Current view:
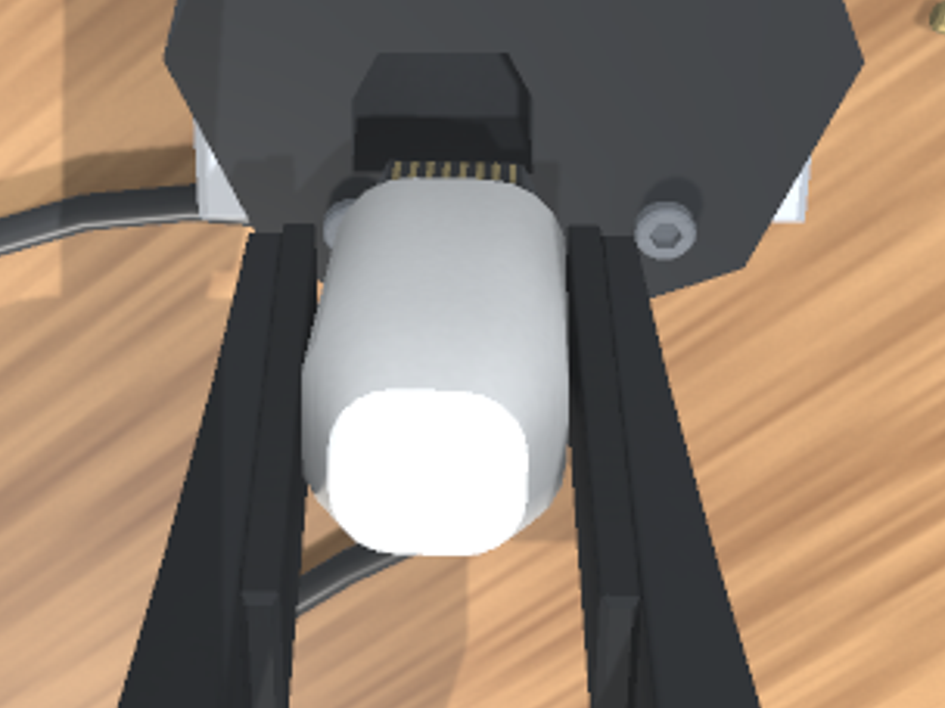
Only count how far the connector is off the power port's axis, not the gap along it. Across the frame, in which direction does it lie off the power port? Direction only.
right

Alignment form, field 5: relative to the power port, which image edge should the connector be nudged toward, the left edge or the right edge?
Left edge

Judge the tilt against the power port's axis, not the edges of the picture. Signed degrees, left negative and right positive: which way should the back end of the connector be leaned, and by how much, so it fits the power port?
+3°

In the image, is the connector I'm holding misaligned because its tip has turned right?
Yes

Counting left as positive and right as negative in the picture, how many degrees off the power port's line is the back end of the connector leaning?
3°

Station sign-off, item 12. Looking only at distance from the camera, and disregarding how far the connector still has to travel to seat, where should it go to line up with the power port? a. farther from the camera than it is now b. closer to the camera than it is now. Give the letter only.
b

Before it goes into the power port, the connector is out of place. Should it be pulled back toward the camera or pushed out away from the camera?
Pulled back

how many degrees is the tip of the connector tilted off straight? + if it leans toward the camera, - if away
-12°
